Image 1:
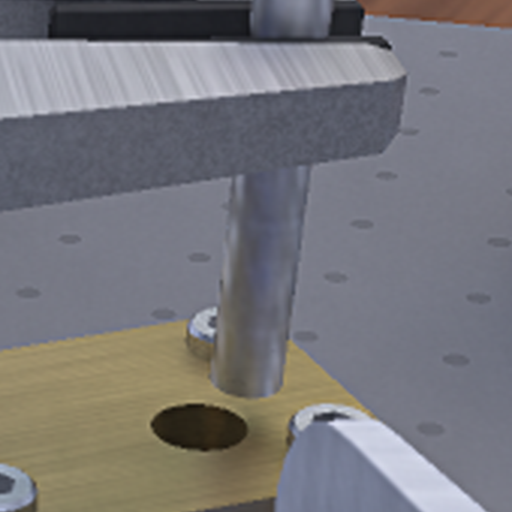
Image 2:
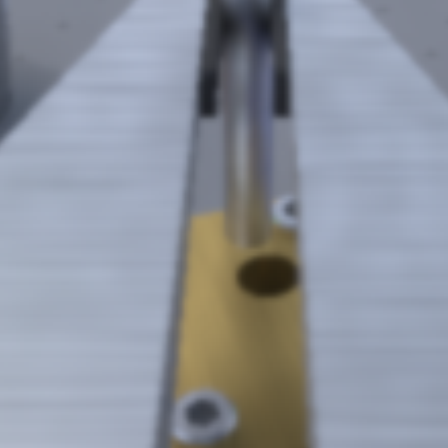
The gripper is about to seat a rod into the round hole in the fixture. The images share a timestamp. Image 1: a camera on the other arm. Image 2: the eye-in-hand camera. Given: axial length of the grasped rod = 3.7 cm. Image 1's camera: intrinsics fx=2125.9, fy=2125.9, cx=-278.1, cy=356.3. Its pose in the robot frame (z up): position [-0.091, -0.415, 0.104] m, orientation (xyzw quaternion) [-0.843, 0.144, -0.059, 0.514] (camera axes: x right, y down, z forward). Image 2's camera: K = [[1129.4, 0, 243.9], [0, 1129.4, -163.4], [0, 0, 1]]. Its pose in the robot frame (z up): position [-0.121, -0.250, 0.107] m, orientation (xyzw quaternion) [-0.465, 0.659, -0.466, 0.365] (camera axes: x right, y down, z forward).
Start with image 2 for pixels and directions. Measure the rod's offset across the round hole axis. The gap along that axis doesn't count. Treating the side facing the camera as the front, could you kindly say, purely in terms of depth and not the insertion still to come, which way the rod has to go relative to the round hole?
Toward the front
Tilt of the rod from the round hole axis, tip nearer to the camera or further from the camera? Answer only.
nearer
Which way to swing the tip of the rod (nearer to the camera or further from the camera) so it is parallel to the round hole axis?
further
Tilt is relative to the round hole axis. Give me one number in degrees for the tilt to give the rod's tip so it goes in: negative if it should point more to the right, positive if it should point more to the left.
-2°
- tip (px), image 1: (246, 380)
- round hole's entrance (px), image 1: (199, 427)
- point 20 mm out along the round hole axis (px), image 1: (213, 200)
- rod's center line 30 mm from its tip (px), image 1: (288, 31)
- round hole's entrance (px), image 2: (268, 275)
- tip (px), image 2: (248, 234)
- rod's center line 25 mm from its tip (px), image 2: (246, 46)
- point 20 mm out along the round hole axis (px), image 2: (261, 128)
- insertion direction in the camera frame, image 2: [0.05, 0.95, 0.30]
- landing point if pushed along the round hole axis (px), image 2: (249, 254)
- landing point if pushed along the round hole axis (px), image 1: (243, 411)
